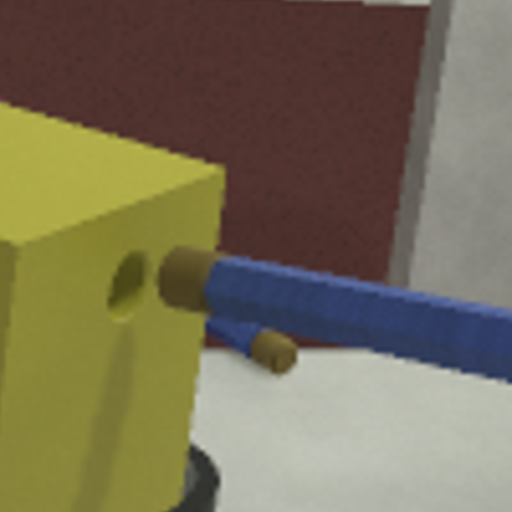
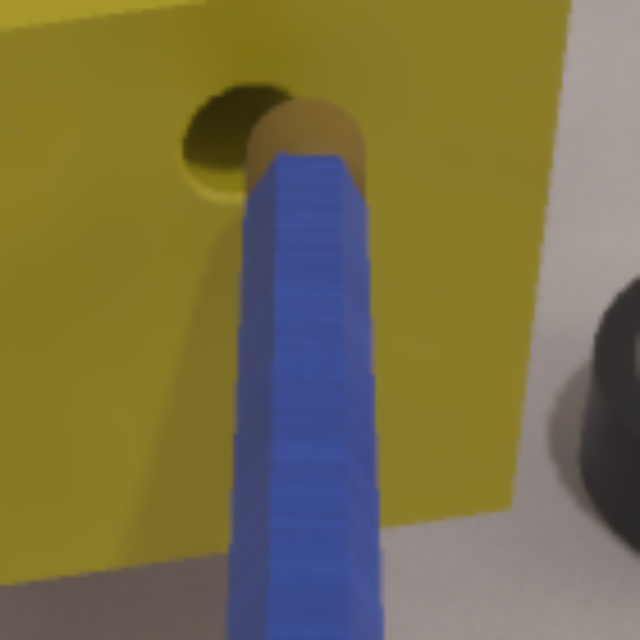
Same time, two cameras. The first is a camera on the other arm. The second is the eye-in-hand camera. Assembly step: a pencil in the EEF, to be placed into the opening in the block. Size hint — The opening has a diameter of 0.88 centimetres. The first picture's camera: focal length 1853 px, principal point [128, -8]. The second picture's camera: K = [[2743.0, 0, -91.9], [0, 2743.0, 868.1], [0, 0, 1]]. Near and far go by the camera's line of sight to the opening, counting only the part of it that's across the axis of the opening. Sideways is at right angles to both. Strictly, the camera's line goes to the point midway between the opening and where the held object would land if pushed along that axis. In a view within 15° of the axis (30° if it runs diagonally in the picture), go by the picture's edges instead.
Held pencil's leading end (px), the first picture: [173, 275]
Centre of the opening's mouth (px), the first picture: [129, 286]
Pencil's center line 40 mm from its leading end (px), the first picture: [428, 328]
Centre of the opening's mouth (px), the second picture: [246, 144]
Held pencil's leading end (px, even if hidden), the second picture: [305, 148]
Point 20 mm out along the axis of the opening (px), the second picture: [312, 316]
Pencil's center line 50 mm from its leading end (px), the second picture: [304, 530]
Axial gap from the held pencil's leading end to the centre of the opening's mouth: 4 mm
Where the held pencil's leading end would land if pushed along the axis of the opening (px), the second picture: [290, 112]
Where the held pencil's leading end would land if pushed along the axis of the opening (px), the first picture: [144, 266]
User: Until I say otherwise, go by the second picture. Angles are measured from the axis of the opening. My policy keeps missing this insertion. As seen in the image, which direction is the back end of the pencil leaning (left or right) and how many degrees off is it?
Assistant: Left, 9 degrees
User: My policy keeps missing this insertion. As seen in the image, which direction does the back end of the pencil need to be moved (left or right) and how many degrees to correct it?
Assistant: Right, 9 degrees
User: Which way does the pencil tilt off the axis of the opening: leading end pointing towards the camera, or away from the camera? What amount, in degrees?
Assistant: Away, 15°
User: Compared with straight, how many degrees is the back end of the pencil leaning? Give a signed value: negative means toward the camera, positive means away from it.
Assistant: -15°
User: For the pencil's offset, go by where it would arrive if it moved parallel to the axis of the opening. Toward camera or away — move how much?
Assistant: 1 mm away from the camera.
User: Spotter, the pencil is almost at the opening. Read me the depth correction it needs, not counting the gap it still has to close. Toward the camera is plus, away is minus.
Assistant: -1 mm
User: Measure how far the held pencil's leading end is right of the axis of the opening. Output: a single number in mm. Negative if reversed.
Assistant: 4
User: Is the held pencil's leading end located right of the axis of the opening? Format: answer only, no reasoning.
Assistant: Yes
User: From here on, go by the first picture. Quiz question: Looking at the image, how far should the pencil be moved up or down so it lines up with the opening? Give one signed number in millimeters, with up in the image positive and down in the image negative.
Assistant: -3 mm
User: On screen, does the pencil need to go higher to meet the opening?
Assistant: No
